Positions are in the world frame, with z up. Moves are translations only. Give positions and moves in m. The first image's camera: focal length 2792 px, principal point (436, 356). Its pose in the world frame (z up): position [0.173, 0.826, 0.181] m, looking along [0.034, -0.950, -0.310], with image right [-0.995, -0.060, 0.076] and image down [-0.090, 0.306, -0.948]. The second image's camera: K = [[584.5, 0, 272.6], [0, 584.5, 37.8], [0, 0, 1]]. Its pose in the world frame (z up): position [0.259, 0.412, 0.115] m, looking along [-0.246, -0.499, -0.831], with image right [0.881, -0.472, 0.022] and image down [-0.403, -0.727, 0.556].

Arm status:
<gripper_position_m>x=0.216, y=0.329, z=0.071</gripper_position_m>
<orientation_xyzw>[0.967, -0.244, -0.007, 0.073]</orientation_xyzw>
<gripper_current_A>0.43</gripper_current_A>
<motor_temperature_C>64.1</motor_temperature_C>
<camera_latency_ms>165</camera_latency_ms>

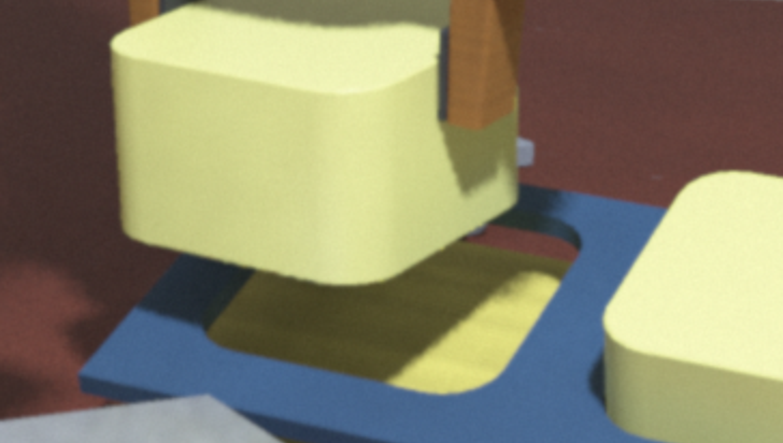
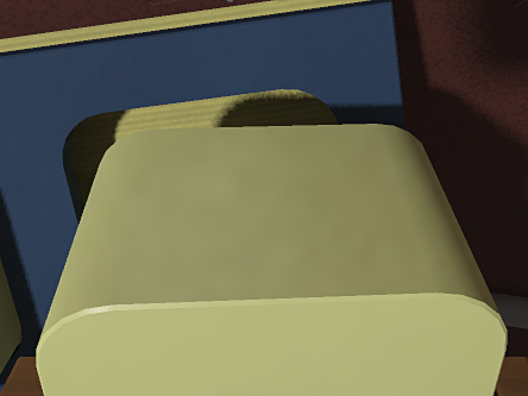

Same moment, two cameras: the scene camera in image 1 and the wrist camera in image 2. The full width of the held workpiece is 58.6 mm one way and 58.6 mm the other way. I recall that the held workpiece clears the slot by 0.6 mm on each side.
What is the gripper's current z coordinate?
0.071 m

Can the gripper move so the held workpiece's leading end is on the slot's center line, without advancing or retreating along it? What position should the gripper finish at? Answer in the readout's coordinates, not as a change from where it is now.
x=0.204, y=0.331, z=0.072

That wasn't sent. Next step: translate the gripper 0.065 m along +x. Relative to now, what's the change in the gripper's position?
x=0.065, y=0.000, z=0.000
